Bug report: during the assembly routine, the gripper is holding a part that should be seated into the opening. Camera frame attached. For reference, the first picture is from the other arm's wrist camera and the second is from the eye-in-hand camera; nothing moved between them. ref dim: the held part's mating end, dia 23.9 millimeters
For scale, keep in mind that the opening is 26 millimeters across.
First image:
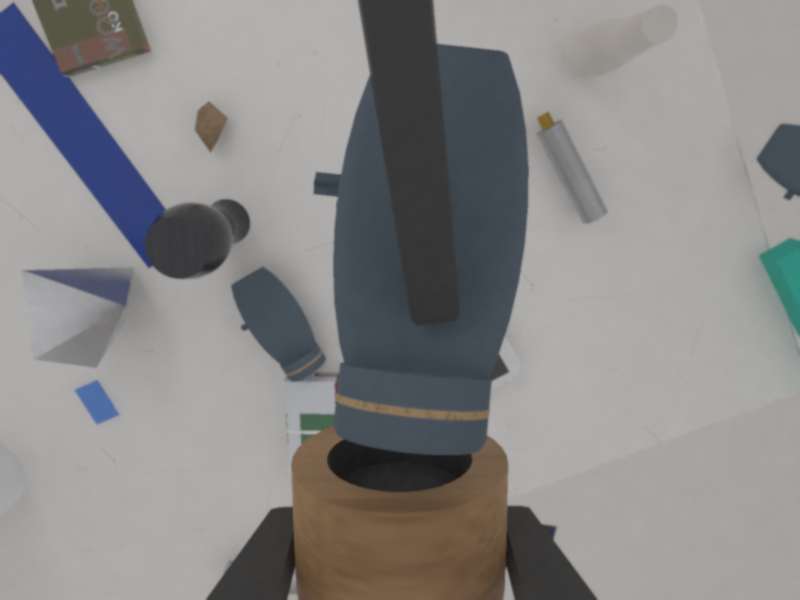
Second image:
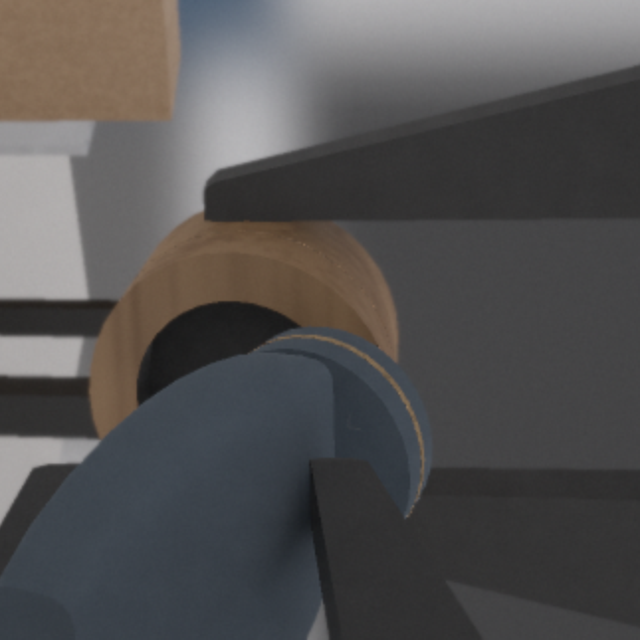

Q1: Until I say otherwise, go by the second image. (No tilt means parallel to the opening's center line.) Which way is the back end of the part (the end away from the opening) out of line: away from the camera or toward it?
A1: Toward it
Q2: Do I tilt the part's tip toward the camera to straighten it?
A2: Yes.
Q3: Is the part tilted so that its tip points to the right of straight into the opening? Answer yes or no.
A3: yes
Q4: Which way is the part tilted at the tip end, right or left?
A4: Right
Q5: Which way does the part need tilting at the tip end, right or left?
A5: Left
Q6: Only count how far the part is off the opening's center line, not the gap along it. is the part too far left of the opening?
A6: no
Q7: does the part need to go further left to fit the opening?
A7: yes
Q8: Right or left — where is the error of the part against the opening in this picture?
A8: Right
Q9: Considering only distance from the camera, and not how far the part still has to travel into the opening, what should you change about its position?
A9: Move it farther from the camera
